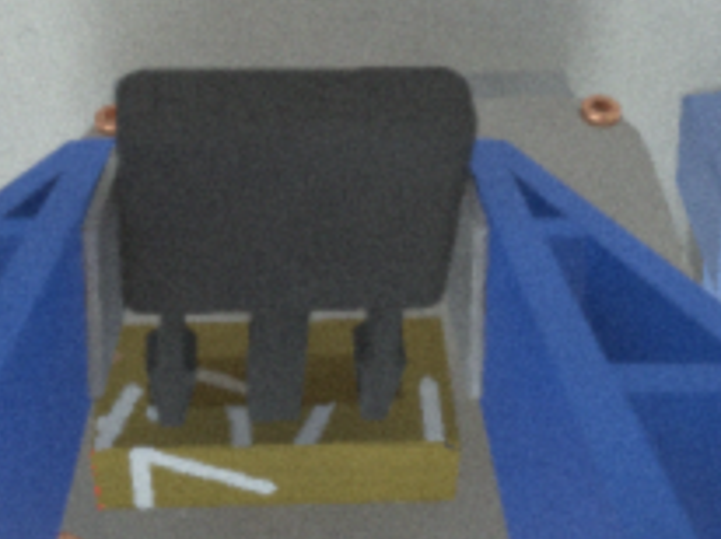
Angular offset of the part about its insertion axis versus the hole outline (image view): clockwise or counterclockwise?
counterclockwise
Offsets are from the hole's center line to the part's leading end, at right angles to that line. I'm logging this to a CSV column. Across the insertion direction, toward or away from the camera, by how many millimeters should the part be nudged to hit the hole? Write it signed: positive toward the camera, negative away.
-4.9
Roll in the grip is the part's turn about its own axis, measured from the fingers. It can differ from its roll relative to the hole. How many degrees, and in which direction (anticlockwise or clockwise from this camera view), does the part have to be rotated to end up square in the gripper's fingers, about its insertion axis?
5°, clockwise
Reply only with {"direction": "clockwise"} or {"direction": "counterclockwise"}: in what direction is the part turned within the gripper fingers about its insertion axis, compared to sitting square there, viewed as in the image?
{"direction": "counterclockwise"}
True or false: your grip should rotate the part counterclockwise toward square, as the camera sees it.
False
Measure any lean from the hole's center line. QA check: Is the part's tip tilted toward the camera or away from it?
The tip is tilted 5° away from the camera.
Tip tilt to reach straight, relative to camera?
5° toward the camera.
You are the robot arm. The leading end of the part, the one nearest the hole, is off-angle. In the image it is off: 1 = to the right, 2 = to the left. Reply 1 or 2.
2
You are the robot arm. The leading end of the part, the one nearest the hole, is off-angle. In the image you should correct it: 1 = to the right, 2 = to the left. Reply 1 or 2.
1
